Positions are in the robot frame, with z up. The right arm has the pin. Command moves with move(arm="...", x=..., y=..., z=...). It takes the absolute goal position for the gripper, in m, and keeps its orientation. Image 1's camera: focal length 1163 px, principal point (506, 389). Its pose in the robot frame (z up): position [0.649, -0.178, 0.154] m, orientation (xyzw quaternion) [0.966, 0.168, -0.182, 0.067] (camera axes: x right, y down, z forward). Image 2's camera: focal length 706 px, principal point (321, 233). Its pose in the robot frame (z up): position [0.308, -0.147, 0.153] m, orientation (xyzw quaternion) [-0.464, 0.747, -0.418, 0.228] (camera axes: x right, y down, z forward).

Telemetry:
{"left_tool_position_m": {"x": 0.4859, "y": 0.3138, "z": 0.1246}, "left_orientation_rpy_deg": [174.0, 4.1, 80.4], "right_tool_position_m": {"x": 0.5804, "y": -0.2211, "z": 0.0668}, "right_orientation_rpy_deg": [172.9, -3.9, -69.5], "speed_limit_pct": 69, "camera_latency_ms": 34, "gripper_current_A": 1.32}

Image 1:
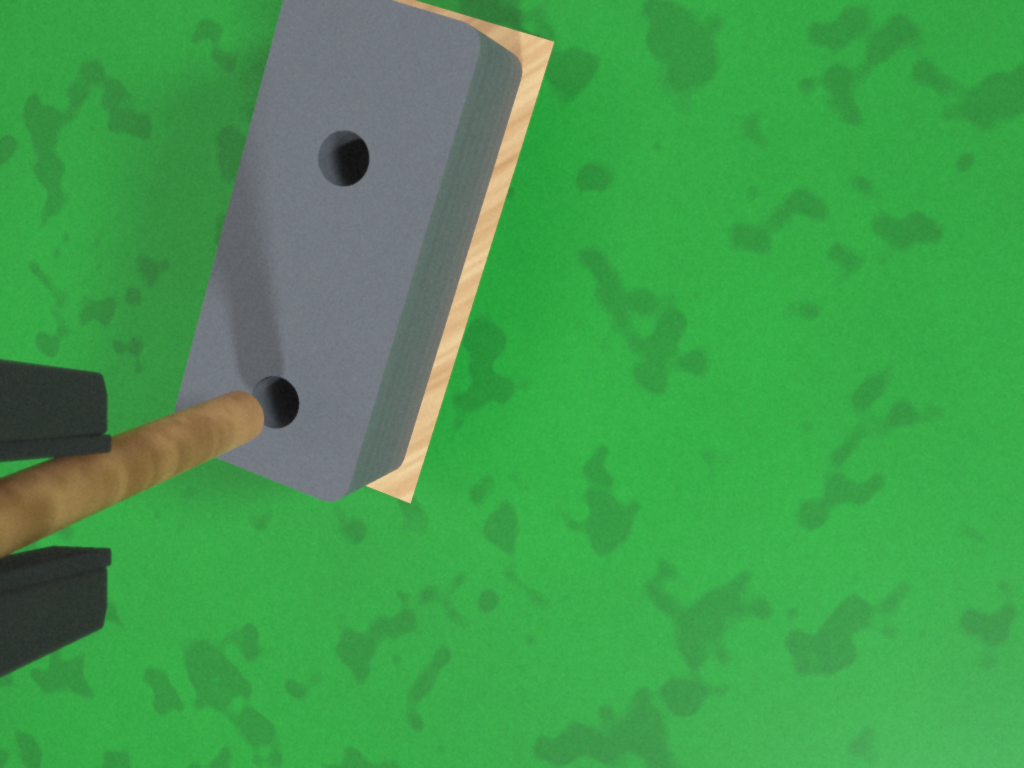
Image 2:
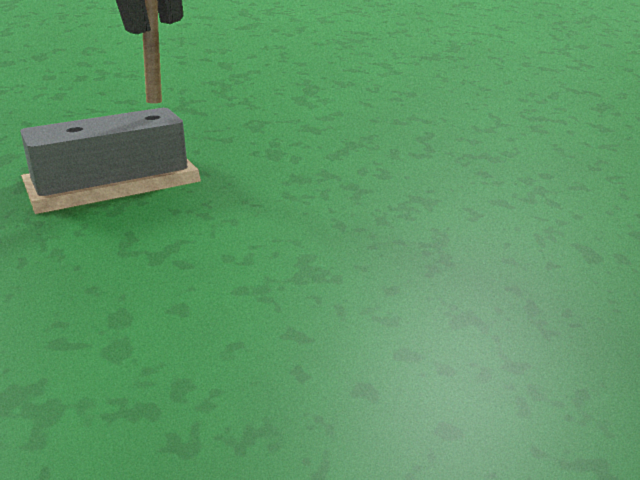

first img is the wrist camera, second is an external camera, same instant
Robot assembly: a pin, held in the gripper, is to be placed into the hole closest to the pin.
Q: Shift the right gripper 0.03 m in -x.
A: move(arm="right", x=0.5504, y=-0.2211, z=0.0668)
